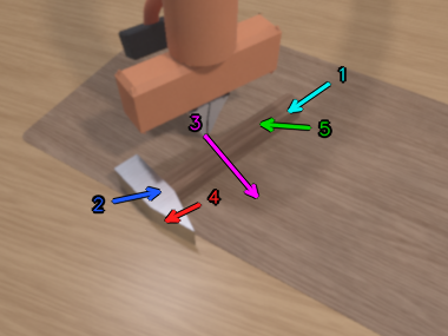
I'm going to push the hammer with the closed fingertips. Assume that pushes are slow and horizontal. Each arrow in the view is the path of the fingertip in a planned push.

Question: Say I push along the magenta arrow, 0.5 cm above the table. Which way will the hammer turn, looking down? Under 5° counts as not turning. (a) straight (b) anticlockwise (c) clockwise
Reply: c
